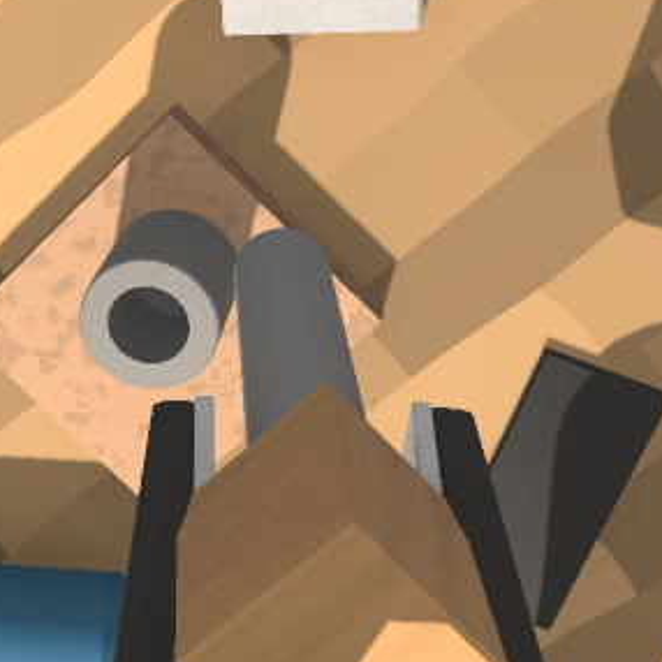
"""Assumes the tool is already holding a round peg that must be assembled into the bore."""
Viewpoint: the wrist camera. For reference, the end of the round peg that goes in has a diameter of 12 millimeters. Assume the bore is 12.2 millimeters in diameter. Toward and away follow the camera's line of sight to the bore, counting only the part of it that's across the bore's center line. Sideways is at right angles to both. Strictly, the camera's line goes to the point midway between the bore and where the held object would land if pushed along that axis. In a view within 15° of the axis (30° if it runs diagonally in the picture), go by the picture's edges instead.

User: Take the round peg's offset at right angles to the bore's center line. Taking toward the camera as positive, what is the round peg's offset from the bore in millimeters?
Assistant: 24.7 mm
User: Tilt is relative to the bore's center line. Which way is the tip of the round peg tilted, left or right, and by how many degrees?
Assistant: Left, 9 degrees
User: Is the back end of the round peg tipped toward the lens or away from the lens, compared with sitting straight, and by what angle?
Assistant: Toward the lens, 4°
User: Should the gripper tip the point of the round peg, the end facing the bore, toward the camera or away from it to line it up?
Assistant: Toward the camera
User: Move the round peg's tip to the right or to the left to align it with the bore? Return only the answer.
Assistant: left
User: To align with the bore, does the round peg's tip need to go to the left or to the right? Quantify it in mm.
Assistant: left, 13.7 mm
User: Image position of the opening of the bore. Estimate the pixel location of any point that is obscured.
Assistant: (148, 325)
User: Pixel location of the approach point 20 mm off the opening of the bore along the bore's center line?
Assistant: (119, 384)
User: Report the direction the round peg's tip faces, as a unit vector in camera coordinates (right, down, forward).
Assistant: [0.01, -0.37, 0.93]
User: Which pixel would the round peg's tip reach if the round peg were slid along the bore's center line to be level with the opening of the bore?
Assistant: (299, 214)
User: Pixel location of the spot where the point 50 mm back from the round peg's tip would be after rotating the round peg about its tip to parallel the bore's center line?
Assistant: (221, 459)
